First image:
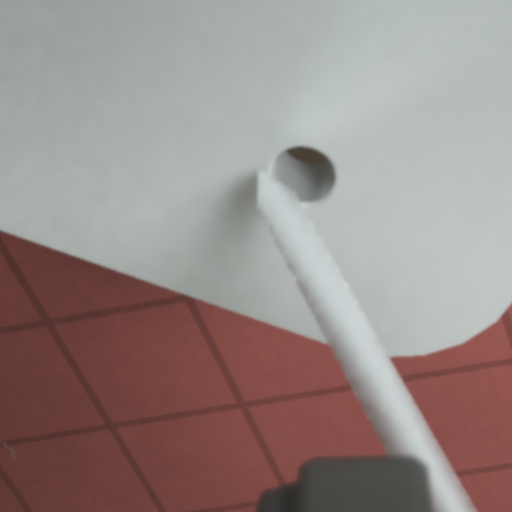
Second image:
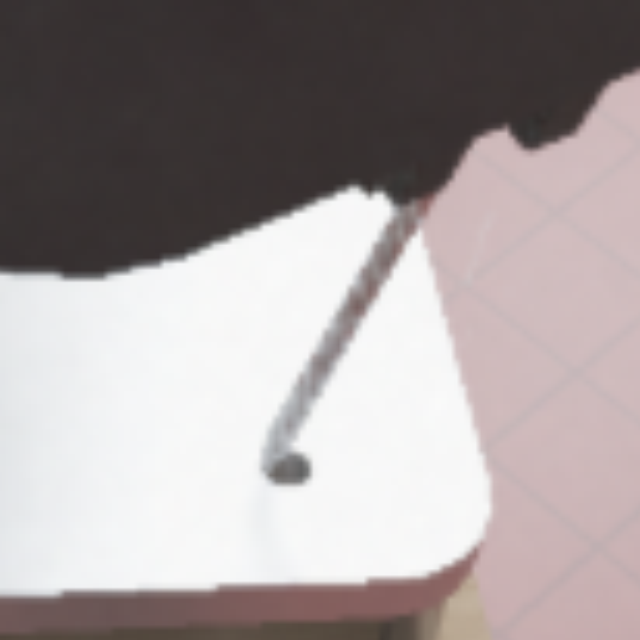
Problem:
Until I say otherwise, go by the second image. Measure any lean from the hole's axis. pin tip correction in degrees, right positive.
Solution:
17
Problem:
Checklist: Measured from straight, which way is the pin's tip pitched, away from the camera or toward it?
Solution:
The tip is pitched 14° toward the camera.
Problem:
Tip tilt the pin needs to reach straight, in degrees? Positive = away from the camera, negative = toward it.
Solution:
+14°
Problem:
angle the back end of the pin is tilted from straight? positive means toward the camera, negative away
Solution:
-14°
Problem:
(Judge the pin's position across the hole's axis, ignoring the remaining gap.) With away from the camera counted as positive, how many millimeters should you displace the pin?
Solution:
1 mm
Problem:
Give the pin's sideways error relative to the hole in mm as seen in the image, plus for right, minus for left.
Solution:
-2 mm
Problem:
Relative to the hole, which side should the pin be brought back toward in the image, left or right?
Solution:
Right
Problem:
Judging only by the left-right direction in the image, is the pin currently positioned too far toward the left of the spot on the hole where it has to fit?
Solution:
Yes
